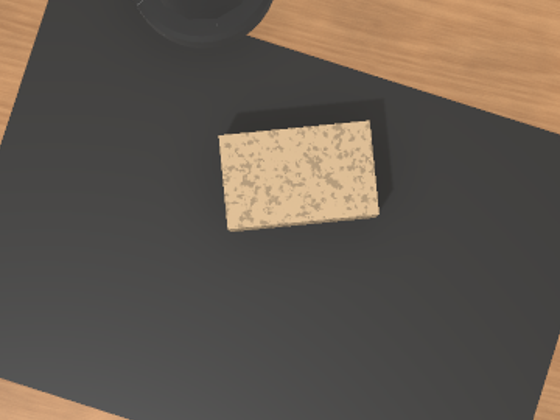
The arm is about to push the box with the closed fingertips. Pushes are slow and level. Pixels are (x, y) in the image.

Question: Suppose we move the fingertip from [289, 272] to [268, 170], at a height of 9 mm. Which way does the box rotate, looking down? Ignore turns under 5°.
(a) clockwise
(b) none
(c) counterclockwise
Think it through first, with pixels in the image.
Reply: In the image, it goes mostly up.
The center of mass is at [298, 177].
The push's line passes left of the center of mass.
Pushing up, left of the center of mass, turns it clockwise.
Answer: a
